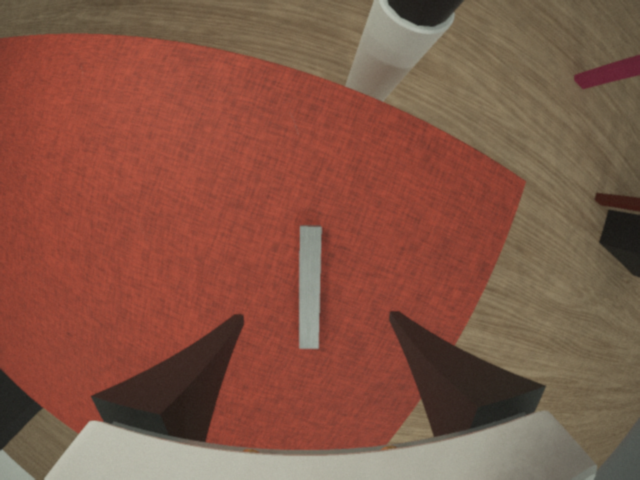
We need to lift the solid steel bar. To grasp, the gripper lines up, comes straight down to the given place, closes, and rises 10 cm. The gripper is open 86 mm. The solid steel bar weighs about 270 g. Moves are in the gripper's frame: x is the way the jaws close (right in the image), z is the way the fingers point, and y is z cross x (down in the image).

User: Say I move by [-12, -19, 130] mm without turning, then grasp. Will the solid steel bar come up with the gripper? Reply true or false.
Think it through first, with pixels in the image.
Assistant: Open fingertips: [260, 243] and [346, 241]
Their height above the table: 4 mm
Way in: clear.
The fingers overlap it by 9 mm from their tips.
Width at the pads: 20 mm
Once gripped, the pads press on it head-on.
Weight: about 270 g
Center of mass: [309, 290], 50 mm horizontally from the middle of where it's gripped
The pads can hold that.
Answer: true
